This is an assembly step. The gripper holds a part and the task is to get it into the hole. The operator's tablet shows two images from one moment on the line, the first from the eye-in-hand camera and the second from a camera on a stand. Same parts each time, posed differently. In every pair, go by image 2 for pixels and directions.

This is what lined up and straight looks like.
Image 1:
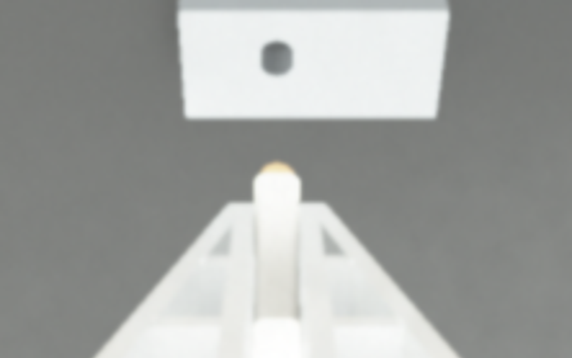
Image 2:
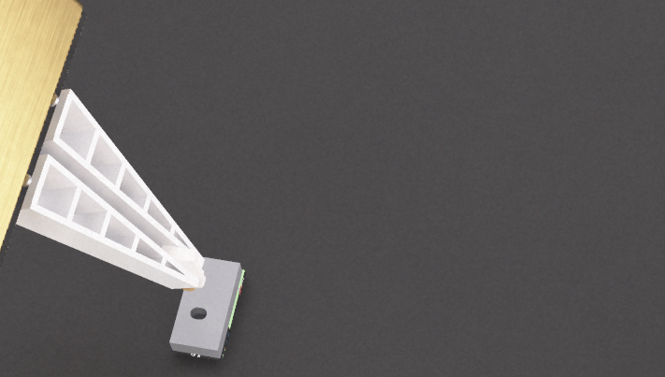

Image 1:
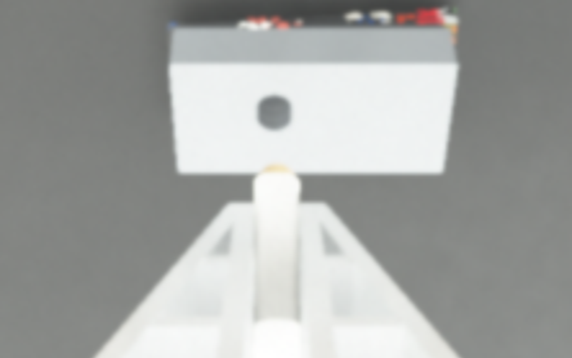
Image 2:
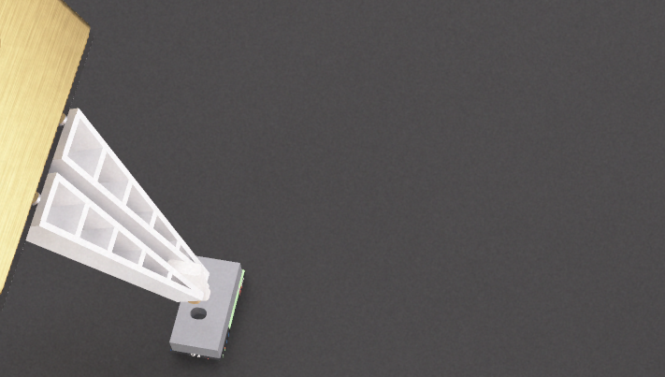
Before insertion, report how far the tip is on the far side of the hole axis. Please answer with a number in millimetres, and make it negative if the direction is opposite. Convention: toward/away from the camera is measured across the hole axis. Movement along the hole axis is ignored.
0
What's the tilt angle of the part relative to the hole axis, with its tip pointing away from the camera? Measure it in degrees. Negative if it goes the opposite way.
0.2
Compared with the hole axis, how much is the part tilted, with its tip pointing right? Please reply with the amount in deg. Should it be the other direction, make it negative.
-0.5

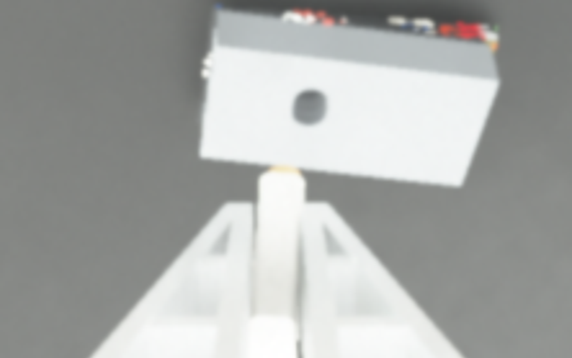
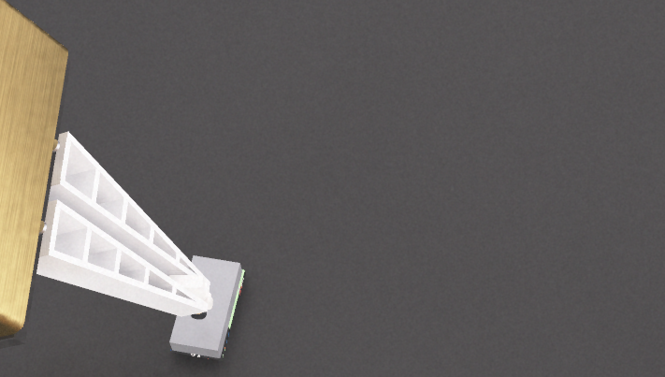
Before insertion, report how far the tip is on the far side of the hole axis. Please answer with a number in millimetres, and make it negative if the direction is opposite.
-4
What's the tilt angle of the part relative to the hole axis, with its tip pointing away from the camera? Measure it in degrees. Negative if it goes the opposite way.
2.5
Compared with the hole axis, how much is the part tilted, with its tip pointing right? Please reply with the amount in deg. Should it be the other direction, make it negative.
1.7

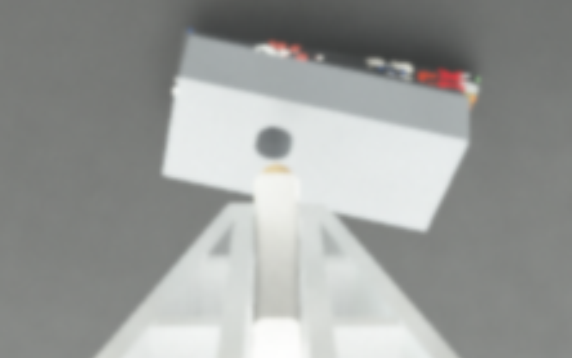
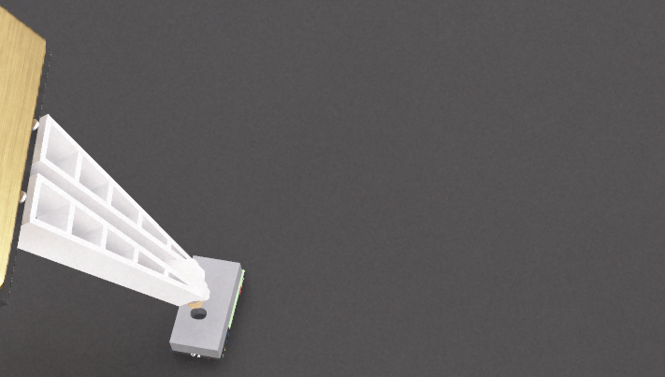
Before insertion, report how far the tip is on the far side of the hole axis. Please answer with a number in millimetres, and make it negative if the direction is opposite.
1
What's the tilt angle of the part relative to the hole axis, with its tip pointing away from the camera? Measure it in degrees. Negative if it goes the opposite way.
-8.3
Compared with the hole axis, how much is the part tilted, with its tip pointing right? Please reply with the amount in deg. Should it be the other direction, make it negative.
2.8

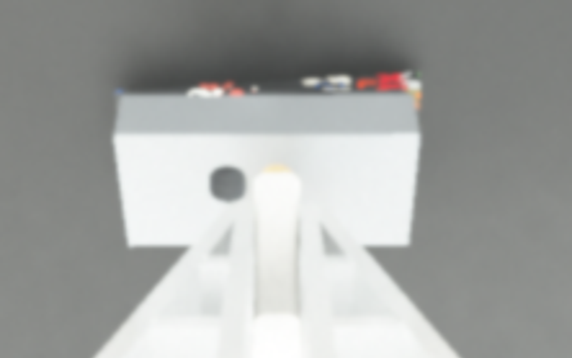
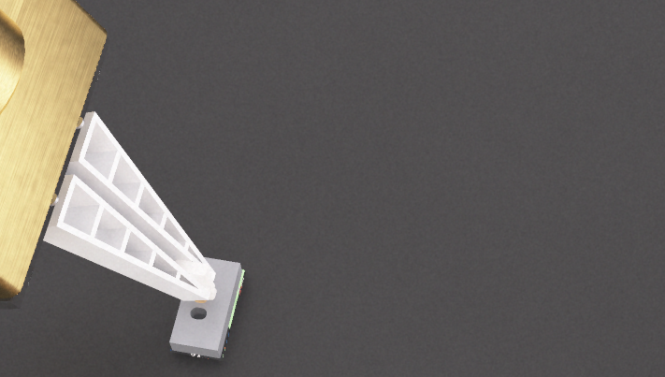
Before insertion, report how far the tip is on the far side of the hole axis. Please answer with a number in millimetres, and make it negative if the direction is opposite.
7
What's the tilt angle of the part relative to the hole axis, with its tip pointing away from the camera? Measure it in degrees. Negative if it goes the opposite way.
0.0
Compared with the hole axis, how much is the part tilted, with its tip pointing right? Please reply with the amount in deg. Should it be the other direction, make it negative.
0.0
